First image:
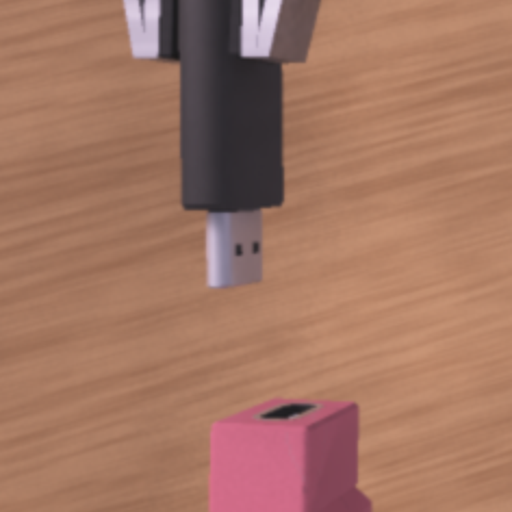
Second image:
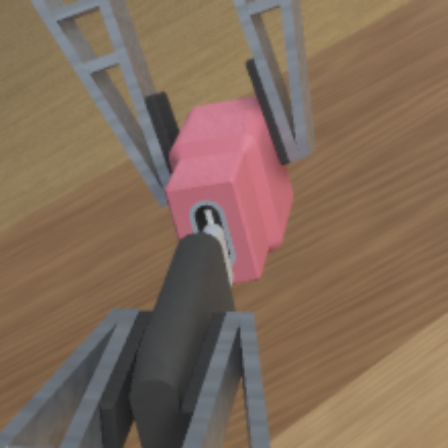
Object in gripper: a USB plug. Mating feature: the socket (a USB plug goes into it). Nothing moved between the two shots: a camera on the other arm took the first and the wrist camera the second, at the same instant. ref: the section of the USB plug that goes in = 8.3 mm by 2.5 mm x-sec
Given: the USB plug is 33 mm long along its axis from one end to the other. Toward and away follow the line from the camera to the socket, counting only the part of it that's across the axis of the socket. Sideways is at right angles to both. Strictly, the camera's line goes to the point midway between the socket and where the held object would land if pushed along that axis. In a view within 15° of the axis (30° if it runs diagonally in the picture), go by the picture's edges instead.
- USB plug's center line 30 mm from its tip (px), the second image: [169, 413]
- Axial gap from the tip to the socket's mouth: 12.1 mm
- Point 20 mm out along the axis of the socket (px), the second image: [179, 326]
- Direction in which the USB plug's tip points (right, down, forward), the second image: [-0.01, -0.30, 0.96]
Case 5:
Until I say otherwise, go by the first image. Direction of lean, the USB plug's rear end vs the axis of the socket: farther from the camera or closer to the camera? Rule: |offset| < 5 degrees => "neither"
neither
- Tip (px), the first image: [235, 284]
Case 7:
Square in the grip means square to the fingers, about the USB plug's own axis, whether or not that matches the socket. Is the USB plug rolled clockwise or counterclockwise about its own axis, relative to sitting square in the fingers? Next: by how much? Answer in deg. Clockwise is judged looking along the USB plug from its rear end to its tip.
Counterclockwise, 8.8 degrees
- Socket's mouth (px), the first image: [288, 411]
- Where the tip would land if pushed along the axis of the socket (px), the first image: [232, 416]
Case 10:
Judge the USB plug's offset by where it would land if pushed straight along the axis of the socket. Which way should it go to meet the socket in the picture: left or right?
Right
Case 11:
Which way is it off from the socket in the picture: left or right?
Left
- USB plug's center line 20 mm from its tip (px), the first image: [233, 67]
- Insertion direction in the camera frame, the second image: [0.02, -0.32, 0.95]
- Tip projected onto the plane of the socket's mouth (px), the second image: [235, 204]
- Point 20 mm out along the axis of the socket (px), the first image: [294, 199]
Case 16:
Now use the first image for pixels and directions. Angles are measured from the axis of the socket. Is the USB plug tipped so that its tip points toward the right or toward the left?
Its tip points toward the right.
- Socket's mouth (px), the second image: [212, 236]
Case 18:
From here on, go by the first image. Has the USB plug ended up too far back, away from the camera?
No
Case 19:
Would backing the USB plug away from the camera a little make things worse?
No
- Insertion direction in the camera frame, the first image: [-0.02, 1.00, -0.03]
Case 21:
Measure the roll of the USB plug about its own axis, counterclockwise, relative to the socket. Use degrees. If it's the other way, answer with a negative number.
-2.8
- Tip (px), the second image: [218, 254]
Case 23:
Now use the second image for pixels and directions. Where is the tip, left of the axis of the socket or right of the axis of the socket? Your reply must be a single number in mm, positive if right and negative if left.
1.4
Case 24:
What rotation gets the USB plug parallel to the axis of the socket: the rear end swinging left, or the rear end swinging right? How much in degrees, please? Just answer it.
Left, 1.1 degrees
